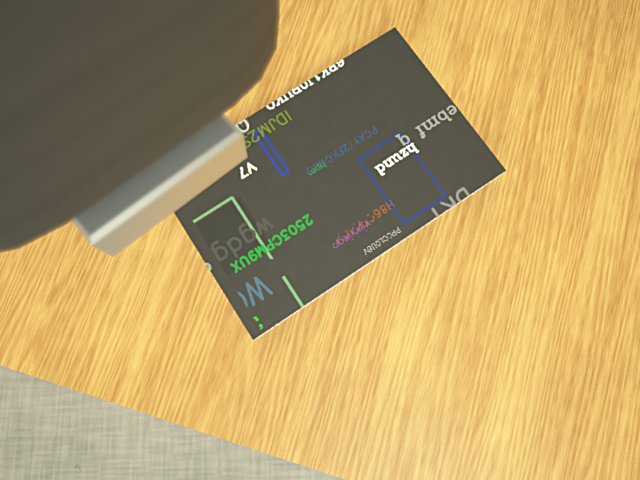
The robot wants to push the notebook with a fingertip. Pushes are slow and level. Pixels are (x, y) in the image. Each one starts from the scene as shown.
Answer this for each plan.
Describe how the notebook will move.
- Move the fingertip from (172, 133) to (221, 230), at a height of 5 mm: It slides, and turns counterclockwise by about 25° (seen from above).
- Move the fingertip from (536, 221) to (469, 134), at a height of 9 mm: It slides, and turns counterclockwise by about 15° (seen from above).
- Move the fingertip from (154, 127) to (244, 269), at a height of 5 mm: It slides, and turns counterclockwise by about 35° (seen from above).
